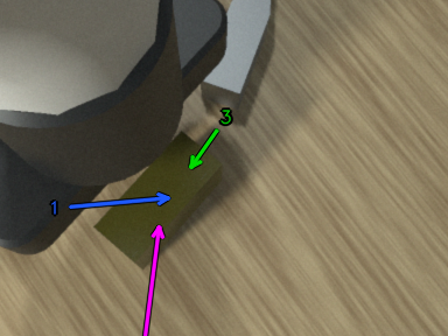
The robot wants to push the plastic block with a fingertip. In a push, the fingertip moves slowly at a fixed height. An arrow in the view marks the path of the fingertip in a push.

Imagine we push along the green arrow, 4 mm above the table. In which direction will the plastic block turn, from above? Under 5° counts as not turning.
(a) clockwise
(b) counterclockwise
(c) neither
c

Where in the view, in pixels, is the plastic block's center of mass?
(161, 202)

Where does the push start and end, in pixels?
From (216, 130) to (191, 166)
